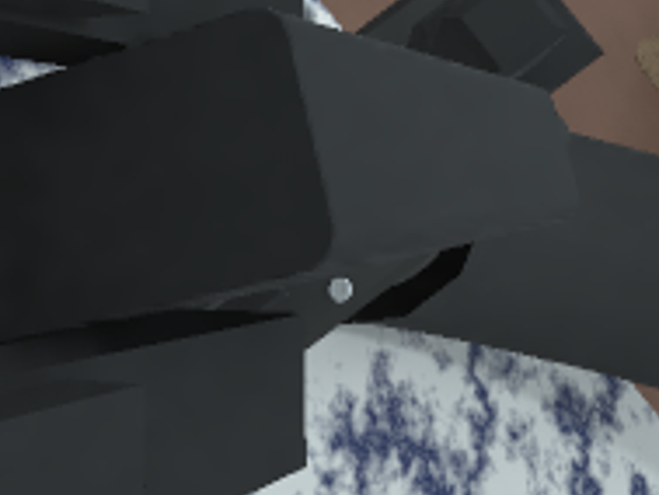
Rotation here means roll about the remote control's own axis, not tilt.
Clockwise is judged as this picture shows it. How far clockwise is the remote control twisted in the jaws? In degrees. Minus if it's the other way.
-13
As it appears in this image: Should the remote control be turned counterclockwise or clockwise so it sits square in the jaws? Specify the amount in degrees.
Clockwise, 13 deg
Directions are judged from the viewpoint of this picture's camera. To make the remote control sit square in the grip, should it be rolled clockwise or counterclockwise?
Clockwise
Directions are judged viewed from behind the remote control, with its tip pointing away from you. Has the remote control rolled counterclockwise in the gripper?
Yes
